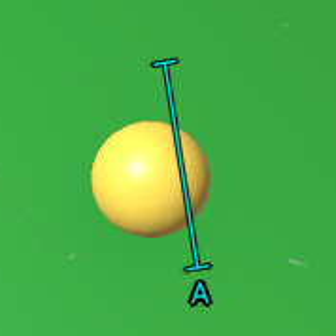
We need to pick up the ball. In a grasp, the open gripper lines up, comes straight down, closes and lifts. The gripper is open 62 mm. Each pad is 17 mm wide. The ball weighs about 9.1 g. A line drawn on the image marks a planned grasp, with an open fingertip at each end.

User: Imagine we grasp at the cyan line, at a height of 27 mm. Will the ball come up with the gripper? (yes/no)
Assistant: no
